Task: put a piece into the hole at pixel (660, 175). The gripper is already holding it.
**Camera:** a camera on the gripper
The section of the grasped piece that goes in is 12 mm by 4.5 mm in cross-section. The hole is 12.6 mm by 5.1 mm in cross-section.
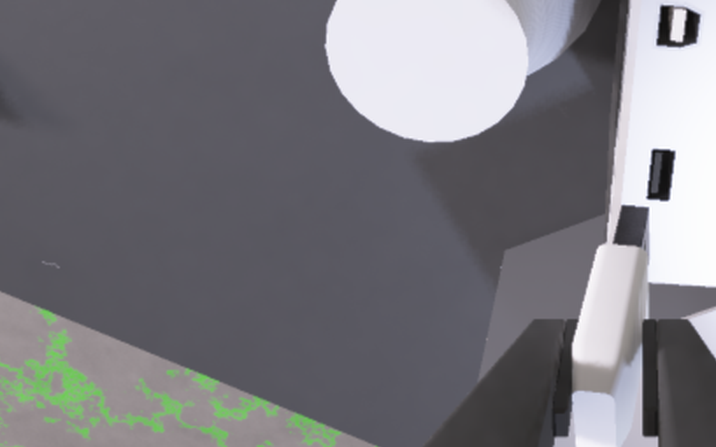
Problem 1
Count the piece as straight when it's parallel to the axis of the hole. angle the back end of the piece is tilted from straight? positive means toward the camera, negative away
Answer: -8°
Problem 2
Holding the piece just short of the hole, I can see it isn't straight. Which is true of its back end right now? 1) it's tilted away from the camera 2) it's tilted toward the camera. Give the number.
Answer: 1
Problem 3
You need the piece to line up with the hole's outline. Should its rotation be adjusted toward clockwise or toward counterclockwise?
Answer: It should be adjusted toward clockwise.
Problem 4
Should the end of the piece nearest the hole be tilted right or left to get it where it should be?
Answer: left
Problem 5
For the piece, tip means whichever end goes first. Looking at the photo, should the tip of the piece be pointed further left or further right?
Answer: It should be pointed further left.
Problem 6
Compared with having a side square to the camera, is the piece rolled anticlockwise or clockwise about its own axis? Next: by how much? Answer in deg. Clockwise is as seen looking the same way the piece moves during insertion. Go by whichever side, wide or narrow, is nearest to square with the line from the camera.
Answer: anticlockwise, 9°
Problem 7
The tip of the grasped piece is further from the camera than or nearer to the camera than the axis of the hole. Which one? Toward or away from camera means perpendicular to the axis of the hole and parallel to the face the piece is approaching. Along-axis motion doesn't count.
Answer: nearer
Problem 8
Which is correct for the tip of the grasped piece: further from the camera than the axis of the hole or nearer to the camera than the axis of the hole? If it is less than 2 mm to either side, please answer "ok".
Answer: nearer
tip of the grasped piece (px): [636, 232]
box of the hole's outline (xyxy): [645, 148, 676, 201]
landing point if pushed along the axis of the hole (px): [635, 119]
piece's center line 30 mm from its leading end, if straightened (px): [637, 367]
